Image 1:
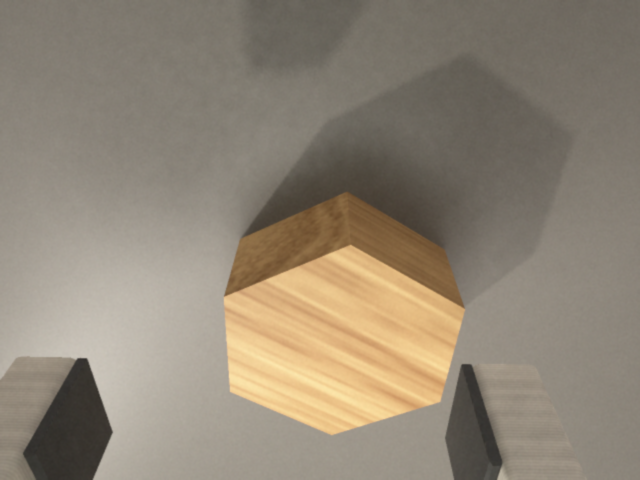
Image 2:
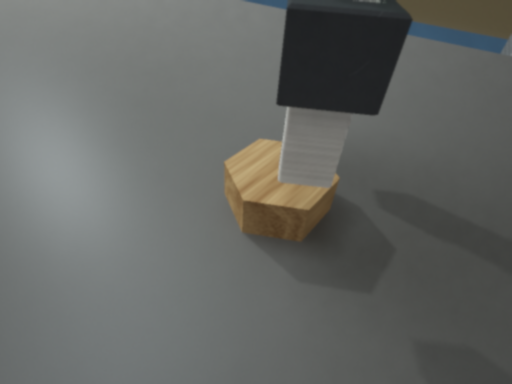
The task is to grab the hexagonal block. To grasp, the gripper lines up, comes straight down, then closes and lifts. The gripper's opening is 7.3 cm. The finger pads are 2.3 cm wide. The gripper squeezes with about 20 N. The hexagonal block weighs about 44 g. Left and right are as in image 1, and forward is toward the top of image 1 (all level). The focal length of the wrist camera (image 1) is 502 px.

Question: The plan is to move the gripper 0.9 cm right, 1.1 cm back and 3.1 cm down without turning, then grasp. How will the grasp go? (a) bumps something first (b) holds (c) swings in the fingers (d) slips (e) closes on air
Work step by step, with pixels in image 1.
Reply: Open fingertips: (186, 330) and (454, 334)
Their height above the table: 1.7 cm
Way in: clear.
The fingers overlap it by 0.9 cm from their tips.
Width at the pads: 5.7 cm
Once gripped, the pads press on it head-on.
Weight: about 44 g
Center of mass: (339, 319), 0.2 cm horizontally from the middle of where it's gripped
The pads can hold that.
Answer: b

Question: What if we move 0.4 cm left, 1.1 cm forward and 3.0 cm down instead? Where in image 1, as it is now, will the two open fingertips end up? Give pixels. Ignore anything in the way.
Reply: (121, 267) and (416, 271)
